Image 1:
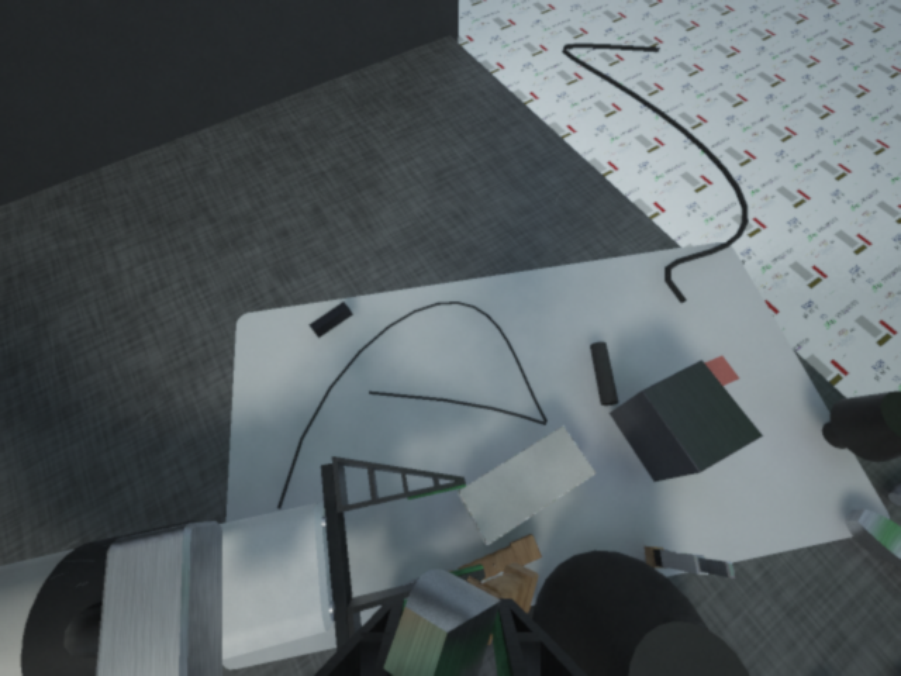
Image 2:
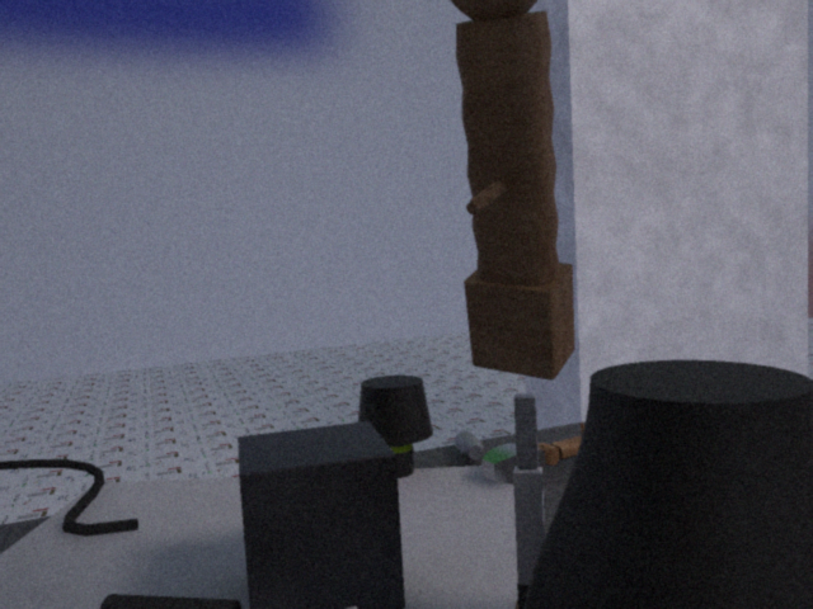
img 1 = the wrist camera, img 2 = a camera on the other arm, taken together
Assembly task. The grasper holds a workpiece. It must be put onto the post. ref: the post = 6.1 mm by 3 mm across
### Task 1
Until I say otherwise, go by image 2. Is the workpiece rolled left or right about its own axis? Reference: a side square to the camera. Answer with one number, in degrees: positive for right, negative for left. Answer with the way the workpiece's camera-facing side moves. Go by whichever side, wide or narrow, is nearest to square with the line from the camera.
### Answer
-23.8

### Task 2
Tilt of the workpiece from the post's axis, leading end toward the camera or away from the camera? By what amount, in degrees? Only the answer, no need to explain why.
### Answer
away, 20.3°

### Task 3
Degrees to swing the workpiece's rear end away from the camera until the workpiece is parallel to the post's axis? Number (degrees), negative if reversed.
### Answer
20.3

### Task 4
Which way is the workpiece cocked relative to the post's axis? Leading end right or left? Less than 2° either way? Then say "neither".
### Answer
neither

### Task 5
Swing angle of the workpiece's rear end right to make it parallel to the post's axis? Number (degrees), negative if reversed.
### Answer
1.3

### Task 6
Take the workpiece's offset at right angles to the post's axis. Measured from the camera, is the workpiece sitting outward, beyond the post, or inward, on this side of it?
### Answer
Inward

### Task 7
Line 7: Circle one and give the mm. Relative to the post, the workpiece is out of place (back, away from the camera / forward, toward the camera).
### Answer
Forward, toward the camera, 94.5 mm

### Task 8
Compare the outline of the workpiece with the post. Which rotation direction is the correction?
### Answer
Counterclockwise

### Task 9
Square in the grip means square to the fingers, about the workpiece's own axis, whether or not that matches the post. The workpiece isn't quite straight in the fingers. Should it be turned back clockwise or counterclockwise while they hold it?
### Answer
It should be turned back counterclockwise, 21.9 degrees.

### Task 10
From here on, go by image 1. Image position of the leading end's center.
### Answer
[521, 586]

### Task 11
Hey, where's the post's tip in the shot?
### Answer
[731, 569]

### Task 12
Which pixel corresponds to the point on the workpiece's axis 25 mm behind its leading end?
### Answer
[505, 595]

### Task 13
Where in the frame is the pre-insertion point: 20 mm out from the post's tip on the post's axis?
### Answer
[764, 575]

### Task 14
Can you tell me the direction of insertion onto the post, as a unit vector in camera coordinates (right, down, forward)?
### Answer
[0.00, 0.42, 0.91]

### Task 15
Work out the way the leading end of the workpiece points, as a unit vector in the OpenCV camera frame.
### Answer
[0.35, 0.41, 0.85]

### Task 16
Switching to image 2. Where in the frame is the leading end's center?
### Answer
[523, 358]

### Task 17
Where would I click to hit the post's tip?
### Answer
[524, 393]

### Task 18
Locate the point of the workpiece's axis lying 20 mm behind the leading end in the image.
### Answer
[515, 231]

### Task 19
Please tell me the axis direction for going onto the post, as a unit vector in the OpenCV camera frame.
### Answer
[0.06, 0.99, 0.09]

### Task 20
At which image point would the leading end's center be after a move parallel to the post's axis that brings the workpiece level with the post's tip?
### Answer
[531, 537]

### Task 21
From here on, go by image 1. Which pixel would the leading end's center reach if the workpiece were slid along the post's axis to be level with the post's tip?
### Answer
[510, 576]

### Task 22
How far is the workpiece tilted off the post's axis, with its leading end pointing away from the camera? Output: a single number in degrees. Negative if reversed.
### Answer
19.9

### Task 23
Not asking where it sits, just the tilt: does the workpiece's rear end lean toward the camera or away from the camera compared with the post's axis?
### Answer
toward
